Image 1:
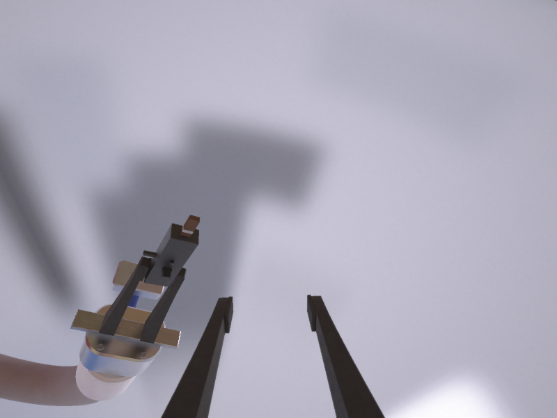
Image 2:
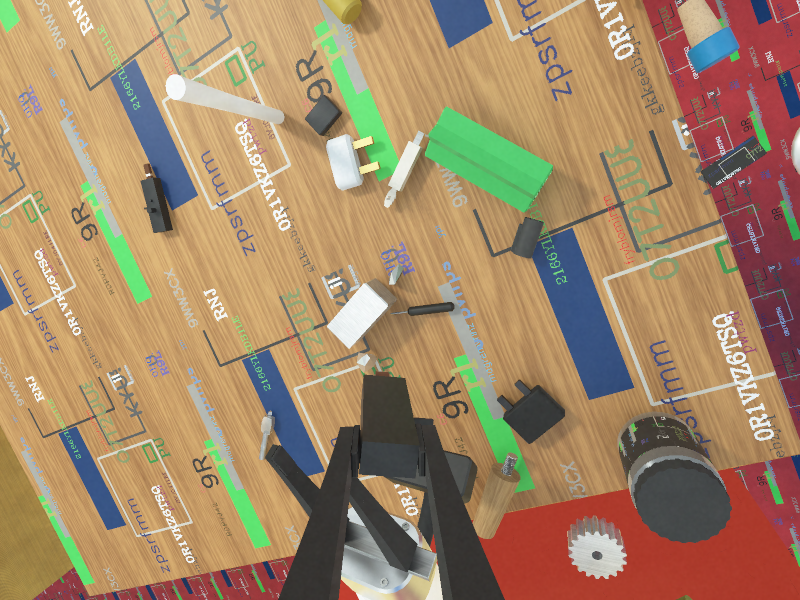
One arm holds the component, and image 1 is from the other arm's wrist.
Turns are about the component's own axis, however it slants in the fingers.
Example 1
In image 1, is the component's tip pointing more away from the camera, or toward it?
toward

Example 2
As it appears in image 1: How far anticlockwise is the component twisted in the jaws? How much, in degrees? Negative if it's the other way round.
7

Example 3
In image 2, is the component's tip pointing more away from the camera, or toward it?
away
